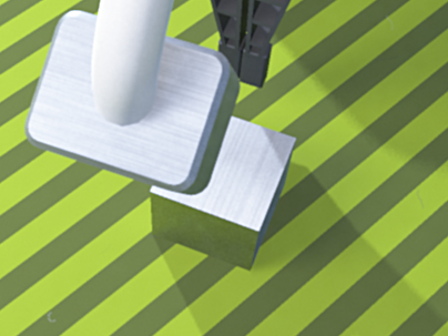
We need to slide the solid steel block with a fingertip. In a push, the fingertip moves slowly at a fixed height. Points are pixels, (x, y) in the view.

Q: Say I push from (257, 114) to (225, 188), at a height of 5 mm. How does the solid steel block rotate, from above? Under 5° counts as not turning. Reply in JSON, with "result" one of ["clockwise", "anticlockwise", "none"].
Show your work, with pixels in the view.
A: In the view, it goes mostly down.
The center of mass is at (221, 187). Projected to the push's height, it's at (220, 203).
The push's line passes through the center of mass.
Pushing down, through the center of mass, slides it with almost no turn.
Answer: {"result": "none"}
